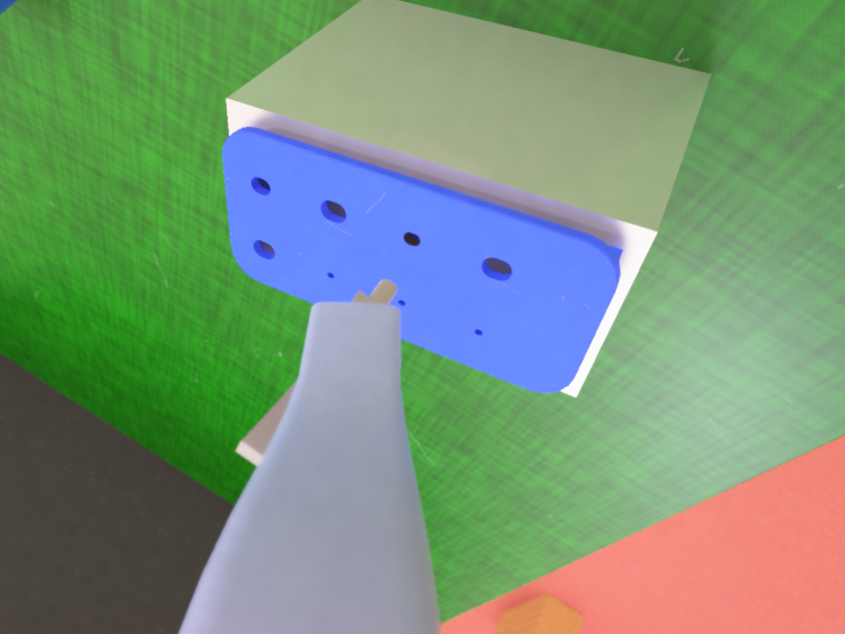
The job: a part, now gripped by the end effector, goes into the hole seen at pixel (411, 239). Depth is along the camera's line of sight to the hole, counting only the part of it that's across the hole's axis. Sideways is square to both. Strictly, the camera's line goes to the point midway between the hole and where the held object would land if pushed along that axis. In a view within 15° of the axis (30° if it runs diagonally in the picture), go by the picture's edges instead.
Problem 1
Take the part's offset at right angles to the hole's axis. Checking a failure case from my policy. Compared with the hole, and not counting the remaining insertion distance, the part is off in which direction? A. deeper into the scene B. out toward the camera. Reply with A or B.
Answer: B
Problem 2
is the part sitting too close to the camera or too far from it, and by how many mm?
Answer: too close to the camera, 14.5 mm
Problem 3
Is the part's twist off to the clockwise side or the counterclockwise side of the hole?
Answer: clockwise
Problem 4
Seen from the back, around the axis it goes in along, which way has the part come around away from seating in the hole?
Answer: Clockwise
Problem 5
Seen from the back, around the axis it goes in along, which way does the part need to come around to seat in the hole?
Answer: Counterclockwise
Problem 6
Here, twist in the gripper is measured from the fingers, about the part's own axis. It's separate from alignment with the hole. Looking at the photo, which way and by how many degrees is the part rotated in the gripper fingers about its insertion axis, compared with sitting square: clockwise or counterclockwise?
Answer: clockwise, 25°
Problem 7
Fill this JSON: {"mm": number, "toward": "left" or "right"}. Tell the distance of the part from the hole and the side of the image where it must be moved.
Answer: {"mm": 2.6, "toward": "left"}
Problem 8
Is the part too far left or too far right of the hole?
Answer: right
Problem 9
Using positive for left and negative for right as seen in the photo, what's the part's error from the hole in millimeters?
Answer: -2.6 mm
